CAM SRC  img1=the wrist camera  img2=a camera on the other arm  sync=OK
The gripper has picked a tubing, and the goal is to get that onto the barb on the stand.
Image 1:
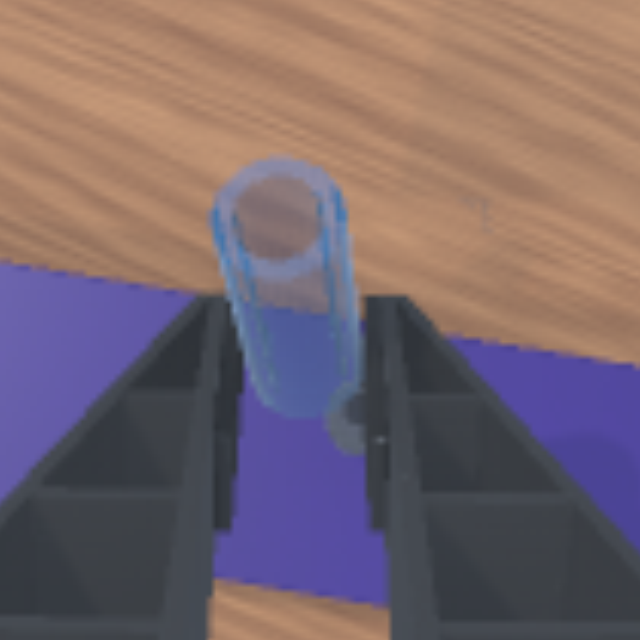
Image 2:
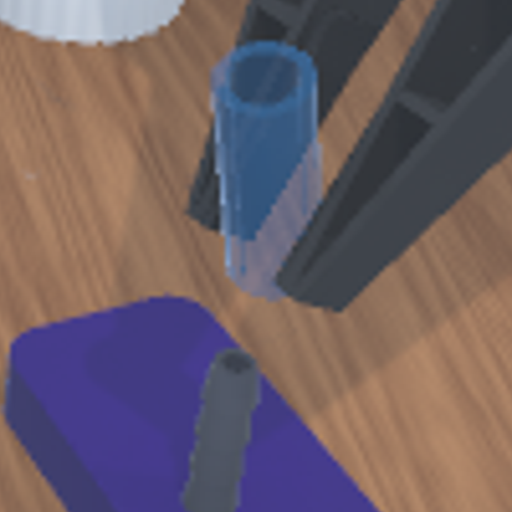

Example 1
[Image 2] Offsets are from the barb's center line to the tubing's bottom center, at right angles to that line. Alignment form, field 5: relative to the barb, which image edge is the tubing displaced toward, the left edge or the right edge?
Right edge
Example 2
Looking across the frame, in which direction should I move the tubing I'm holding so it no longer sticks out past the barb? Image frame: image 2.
To the left.
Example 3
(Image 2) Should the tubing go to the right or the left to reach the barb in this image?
The left
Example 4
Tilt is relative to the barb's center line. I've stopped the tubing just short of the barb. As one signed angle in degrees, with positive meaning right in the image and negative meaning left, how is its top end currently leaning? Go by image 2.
-9°
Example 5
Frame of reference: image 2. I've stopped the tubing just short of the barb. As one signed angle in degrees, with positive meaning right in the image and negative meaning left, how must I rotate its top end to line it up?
9°
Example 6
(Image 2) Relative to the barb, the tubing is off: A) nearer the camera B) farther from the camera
A
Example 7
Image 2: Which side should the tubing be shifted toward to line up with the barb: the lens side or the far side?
the far side
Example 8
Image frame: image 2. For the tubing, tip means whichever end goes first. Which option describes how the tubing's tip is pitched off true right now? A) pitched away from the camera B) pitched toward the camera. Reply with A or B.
A
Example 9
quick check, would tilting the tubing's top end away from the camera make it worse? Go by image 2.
no
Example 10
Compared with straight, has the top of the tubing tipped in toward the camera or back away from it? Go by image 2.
It has tipped 15 degrees in toward the camera.
